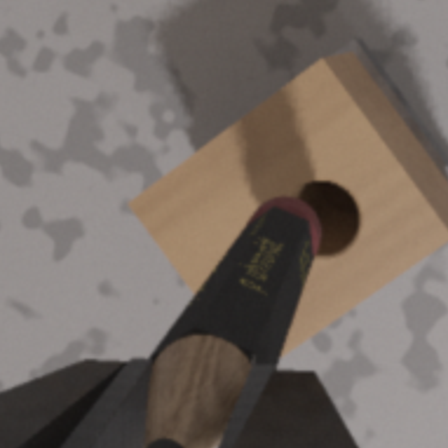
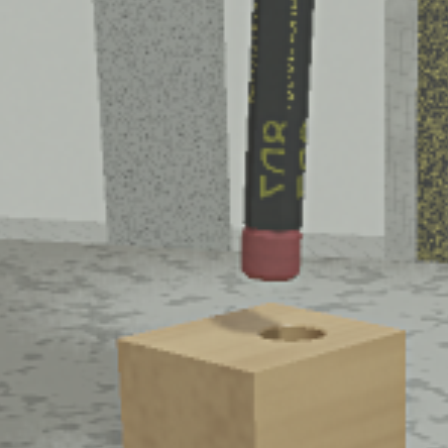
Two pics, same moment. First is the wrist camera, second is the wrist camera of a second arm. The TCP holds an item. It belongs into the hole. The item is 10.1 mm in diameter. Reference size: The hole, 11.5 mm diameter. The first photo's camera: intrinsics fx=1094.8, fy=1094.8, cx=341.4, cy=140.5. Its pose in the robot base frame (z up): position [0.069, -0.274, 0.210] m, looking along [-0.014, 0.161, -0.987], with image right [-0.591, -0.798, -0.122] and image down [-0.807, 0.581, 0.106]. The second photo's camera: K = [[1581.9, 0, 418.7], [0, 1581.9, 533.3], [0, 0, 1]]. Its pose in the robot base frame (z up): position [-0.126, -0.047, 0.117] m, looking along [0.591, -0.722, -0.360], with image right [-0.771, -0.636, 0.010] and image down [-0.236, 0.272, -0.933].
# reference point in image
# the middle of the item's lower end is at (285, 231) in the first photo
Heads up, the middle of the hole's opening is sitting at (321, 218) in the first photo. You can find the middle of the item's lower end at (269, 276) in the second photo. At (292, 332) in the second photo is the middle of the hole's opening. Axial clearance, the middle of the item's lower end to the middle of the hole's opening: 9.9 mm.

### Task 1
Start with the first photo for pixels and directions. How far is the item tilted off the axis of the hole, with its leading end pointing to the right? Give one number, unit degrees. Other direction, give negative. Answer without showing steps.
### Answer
-4
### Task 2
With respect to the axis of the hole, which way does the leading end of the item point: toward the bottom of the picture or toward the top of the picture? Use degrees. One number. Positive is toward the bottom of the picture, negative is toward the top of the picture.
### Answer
0
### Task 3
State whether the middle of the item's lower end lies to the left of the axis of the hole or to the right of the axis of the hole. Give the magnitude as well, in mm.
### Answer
4 mm left
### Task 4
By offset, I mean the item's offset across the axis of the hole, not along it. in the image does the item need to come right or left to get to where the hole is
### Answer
right
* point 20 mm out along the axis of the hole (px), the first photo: (299, 245)
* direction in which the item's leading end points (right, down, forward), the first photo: [0.05, -0.11, 0.99]
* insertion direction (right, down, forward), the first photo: [0.12, -0.11, 0.99]
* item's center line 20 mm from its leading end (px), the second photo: (275, 156)
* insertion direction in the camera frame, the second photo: [-0.01, 0.93, 0.36]
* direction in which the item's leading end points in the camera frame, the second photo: [-0.08, 0.94, 0.34]
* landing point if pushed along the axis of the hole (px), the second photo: (271, 333)
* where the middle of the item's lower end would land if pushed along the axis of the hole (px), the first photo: (296, 218)
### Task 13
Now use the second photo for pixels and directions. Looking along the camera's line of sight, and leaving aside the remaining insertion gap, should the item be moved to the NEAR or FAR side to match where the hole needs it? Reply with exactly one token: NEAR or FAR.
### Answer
FAR
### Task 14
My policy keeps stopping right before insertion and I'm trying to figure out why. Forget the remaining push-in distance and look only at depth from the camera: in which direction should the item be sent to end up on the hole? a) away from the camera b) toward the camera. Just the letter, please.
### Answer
a
